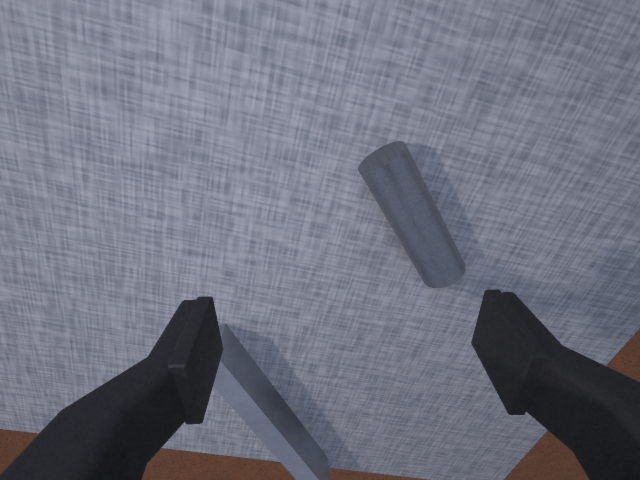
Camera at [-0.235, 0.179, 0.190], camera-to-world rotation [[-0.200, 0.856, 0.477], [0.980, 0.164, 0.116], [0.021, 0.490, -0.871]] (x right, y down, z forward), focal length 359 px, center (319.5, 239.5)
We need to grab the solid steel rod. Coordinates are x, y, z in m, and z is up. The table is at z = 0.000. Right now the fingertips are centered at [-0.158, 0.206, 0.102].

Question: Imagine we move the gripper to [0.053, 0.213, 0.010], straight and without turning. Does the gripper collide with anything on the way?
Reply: No.
